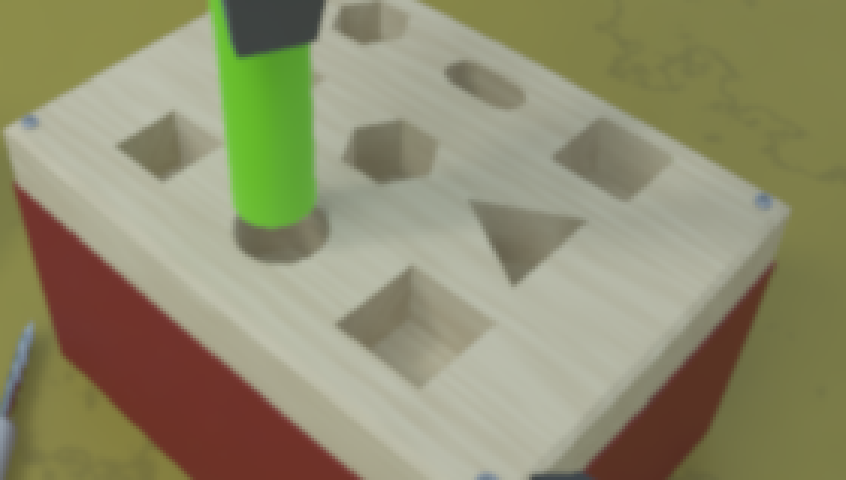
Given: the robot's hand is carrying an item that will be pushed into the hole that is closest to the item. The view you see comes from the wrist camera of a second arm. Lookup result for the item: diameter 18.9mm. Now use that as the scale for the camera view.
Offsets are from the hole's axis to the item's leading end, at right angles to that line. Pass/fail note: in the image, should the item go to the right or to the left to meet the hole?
To the right
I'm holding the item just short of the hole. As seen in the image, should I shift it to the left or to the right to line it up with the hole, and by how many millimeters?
To the right, 1.3 mm
